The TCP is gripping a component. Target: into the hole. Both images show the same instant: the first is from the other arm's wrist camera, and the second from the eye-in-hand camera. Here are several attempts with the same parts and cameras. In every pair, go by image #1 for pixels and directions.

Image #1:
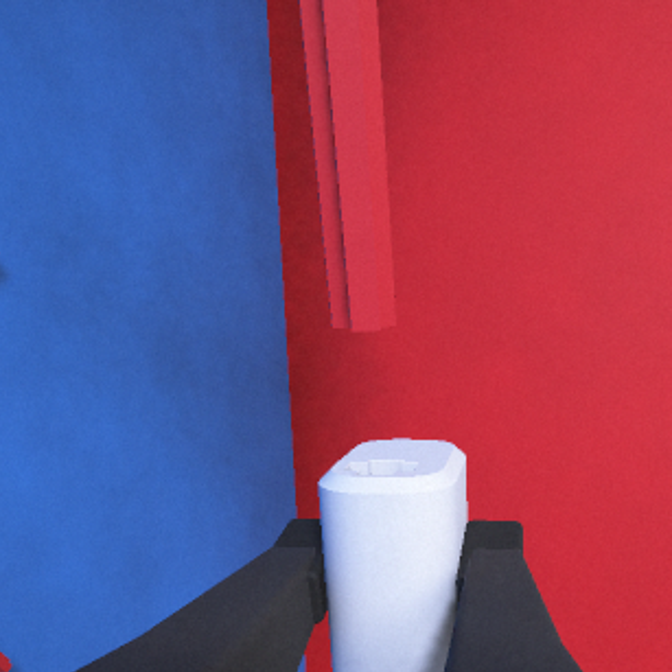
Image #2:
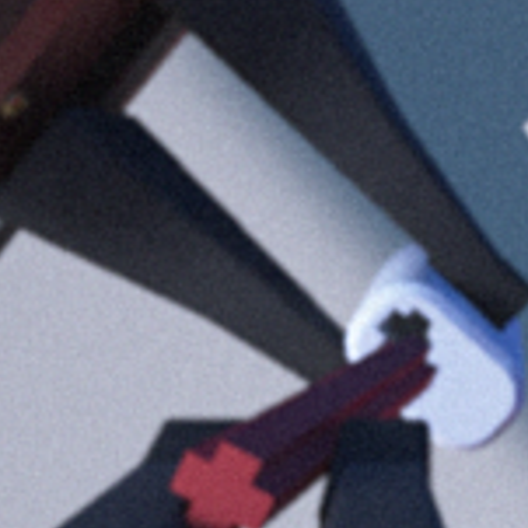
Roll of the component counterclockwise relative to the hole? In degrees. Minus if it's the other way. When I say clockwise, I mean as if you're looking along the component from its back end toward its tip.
16.2
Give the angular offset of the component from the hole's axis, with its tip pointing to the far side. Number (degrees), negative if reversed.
10.1
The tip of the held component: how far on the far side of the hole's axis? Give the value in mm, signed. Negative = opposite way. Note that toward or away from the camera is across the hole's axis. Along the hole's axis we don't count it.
1.5

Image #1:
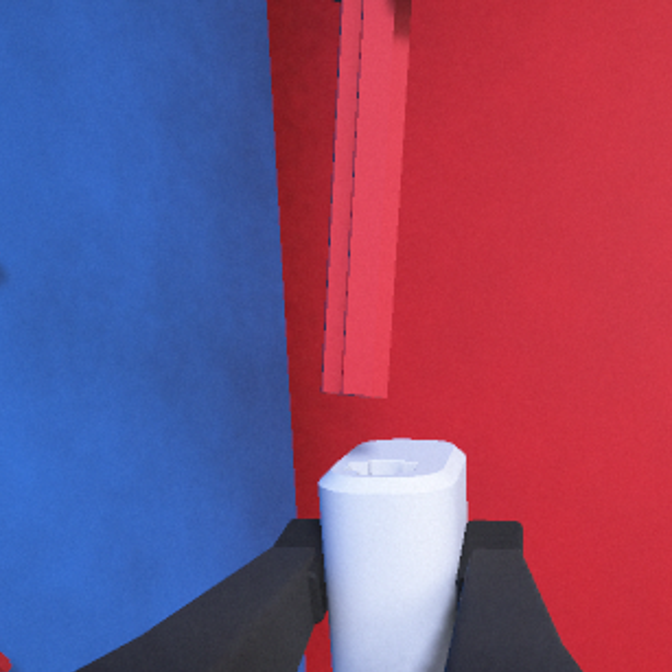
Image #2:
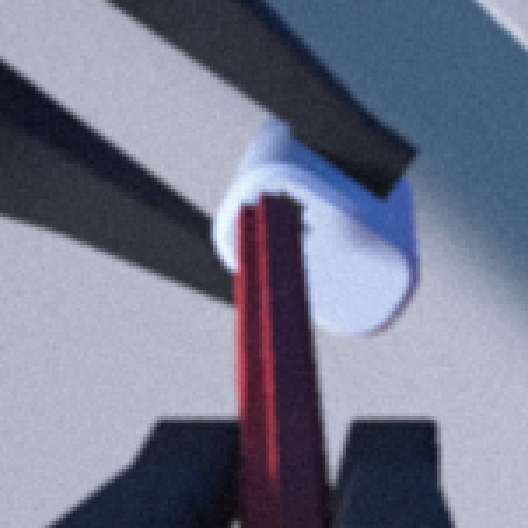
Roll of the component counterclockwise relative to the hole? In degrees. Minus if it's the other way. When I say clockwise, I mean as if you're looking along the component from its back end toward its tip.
18.3
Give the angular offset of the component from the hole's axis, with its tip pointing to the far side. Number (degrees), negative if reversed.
-8.8
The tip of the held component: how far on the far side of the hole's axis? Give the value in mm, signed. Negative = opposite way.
-2.1
